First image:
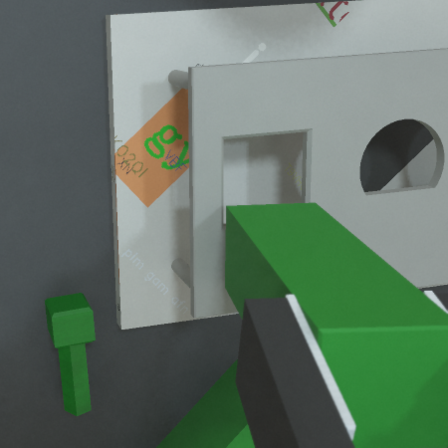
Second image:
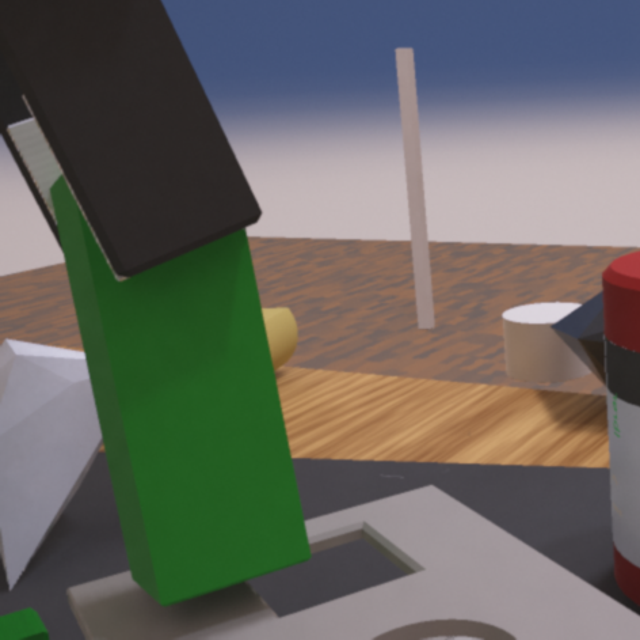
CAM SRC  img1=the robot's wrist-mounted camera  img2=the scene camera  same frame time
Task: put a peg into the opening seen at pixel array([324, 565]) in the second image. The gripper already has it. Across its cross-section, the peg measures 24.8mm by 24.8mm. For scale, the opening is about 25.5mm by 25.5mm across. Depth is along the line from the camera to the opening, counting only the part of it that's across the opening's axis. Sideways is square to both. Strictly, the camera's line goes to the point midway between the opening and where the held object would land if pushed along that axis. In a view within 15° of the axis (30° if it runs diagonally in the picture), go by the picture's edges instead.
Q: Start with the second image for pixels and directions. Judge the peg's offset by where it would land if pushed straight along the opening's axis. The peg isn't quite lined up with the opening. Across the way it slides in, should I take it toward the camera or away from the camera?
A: away
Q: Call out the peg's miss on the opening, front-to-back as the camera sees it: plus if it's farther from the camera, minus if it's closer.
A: -3.8 mm
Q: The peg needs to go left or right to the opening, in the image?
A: Right
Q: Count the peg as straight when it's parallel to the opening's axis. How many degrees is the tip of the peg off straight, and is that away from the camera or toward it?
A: 11°, toward the camera
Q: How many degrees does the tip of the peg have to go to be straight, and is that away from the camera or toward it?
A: 11°, away from the camera
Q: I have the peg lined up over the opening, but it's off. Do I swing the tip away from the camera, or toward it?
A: Away from the camera.
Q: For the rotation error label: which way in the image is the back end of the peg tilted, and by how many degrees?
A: Left, 4°
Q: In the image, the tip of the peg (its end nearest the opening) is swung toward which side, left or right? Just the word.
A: right
